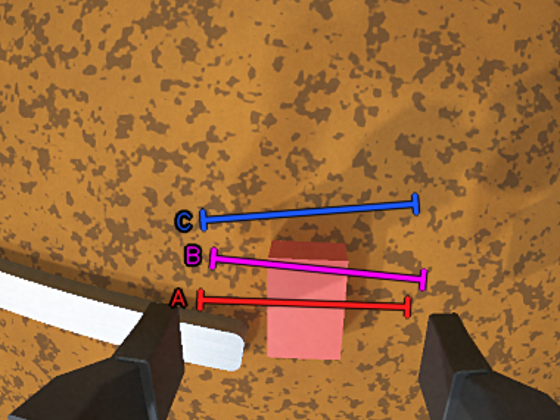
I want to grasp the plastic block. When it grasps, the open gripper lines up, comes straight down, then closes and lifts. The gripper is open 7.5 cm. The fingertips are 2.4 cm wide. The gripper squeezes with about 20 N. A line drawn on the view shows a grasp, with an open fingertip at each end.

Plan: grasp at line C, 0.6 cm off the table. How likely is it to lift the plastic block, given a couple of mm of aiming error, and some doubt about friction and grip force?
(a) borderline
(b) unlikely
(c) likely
b
